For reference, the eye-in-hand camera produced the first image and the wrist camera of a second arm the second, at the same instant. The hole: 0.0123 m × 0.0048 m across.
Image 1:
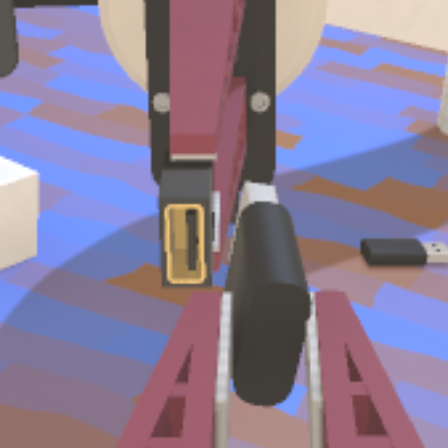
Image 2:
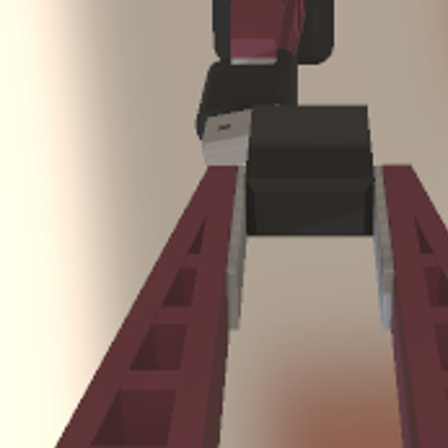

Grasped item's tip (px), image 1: [251, 222]
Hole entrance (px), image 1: [185, 244]
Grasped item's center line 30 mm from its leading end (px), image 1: [267, 316]
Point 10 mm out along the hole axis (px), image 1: [182, 270]
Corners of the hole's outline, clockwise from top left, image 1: [168, 208], [199, 208], [201, 279], [171, 279]
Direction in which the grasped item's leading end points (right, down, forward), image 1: [-0.07, -0.47, 0.88]
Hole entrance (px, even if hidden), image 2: [309, 130]
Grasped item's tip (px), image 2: [242, 150]
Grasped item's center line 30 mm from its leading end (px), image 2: [250, 86]
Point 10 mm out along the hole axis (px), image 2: [309, 102]
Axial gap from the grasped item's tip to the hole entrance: 16 mm
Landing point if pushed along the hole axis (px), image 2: [236, 198]
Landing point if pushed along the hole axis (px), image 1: [251, 182]
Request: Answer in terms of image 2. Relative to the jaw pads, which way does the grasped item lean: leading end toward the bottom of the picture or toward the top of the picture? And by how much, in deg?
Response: Up, 4 degrees
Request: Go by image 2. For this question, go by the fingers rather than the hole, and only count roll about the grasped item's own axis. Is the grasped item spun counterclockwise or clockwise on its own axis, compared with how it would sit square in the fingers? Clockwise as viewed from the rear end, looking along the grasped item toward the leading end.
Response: Clockwise
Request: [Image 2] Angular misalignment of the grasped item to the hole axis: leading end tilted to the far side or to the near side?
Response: Near side
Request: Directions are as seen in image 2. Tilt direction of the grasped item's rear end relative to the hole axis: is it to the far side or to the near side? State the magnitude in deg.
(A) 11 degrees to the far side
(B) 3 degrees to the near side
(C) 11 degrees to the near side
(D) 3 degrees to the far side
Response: D
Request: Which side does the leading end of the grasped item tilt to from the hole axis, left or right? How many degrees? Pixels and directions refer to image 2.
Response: 0 degrees
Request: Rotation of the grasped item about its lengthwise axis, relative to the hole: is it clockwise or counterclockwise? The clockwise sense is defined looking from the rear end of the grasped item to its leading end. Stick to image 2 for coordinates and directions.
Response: Clockwise
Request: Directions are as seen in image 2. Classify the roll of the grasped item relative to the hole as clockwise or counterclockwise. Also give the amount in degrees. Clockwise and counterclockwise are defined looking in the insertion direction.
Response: Clockwise, 11 degrees
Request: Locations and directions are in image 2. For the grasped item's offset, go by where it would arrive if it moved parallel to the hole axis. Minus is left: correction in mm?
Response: 10 mm
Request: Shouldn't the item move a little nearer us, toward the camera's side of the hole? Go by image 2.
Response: Yes
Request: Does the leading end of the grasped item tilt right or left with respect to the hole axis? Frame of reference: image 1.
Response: Left
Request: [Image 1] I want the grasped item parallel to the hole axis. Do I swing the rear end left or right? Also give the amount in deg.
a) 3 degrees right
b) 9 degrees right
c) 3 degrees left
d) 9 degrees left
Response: c
